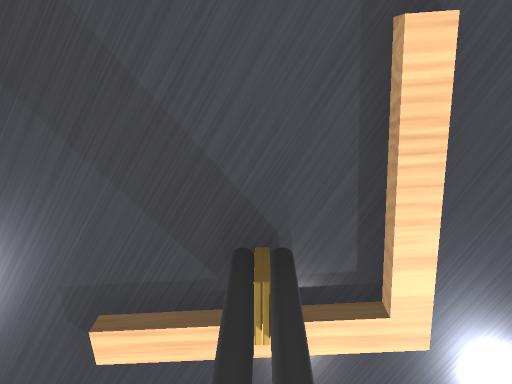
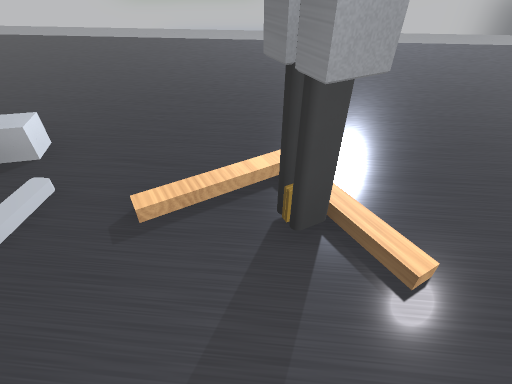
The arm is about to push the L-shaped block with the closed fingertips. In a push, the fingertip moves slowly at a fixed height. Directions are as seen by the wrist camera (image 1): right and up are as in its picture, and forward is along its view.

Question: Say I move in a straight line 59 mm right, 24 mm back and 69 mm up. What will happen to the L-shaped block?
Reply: It slides, and turns clockwise by about 15° (seen from above).
